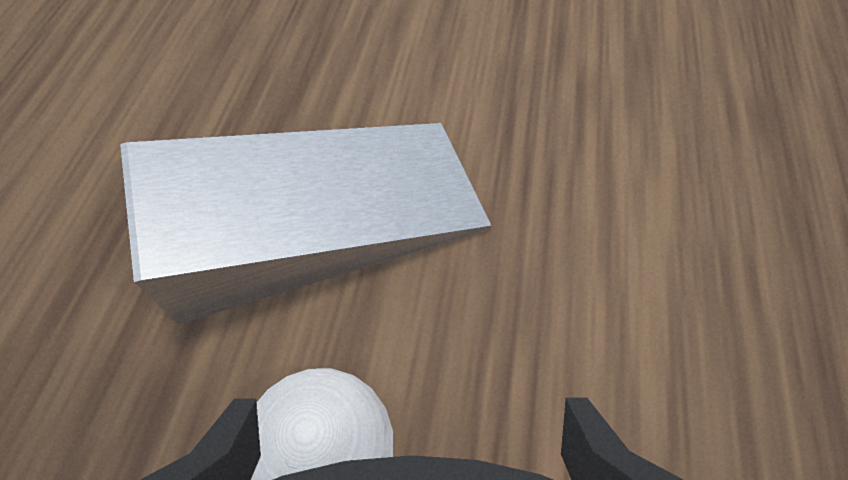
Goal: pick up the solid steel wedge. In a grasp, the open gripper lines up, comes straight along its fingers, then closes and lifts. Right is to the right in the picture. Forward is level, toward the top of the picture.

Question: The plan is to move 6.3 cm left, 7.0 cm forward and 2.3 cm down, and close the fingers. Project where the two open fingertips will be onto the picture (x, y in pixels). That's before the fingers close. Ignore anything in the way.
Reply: (102, 197) and (305, 198)

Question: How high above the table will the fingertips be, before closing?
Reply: 3.4 cm

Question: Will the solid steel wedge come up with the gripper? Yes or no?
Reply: No

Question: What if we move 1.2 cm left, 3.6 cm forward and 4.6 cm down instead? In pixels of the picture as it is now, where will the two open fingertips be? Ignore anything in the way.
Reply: (273, 334) and (471, 334)

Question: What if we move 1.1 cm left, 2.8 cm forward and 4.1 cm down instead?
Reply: (271, 354) and (479, 354)
